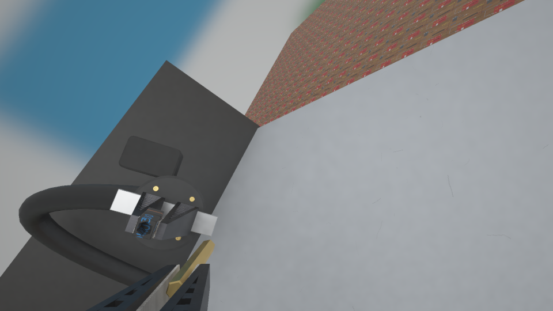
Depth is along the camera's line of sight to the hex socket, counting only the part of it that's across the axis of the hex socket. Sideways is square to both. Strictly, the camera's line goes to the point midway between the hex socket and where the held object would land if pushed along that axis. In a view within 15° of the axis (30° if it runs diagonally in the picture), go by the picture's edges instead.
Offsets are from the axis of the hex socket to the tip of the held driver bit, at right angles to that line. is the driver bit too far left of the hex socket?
no
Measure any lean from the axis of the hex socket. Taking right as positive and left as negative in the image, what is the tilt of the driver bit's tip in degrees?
12°
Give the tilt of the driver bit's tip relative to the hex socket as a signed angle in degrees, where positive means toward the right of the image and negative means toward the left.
+12°
